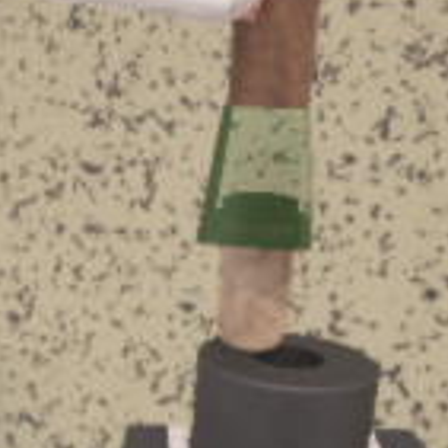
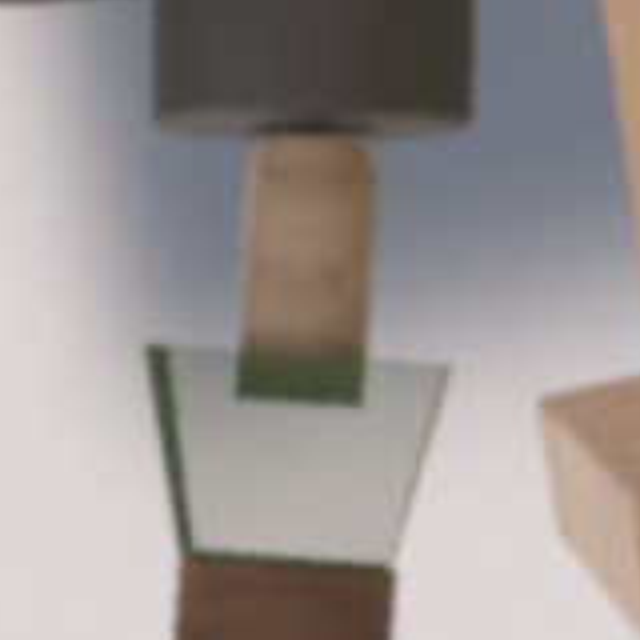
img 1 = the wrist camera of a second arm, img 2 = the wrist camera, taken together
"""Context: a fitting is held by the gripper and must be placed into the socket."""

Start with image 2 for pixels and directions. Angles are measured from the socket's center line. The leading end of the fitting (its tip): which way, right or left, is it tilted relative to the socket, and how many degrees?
Right, 4°
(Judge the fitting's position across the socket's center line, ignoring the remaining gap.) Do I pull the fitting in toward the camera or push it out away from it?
Push it out away from the camera, 4.4 mm.
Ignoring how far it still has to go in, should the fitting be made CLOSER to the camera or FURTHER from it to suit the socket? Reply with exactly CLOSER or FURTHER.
FURTHER
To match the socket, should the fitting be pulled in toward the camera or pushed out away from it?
Pushed out
